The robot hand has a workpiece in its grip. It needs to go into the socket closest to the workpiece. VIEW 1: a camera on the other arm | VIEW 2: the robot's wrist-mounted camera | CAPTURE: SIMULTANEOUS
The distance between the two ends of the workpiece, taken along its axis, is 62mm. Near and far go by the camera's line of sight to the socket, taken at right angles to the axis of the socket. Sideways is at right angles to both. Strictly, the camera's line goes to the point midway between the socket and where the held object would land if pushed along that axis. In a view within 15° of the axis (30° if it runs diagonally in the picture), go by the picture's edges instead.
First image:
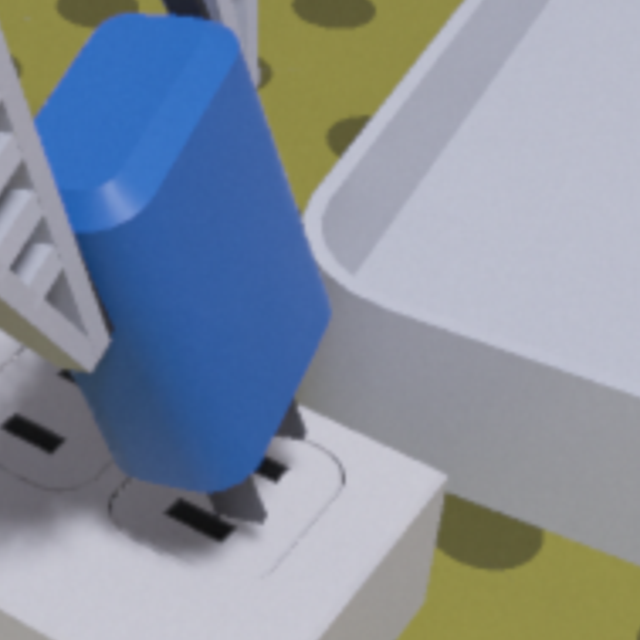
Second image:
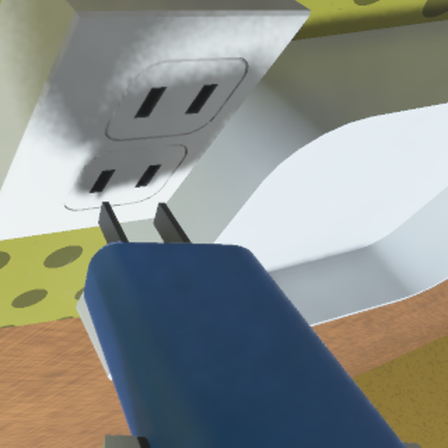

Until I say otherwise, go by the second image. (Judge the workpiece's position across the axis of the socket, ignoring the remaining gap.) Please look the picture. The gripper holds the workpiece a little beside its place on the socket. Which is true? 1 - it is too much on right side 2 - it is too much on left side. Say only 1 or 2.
2

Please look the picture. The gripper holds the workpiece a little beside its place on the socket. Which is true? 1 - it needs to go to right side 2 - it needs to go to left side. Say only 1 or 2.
1

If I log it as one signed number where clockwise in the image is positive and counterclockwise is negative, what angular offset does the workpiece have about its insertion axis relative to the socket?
-7°

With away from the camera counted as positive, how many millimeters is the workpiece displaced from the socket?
3.3 mm

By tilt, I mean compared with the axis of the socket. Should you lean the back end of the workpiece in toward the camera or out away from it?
away

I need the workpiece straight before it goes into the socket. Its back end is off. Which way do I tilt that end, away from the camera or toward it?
Away from the camera.

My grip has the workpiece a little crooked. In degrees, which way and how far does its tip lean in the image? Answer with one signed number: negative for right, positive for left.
-3°
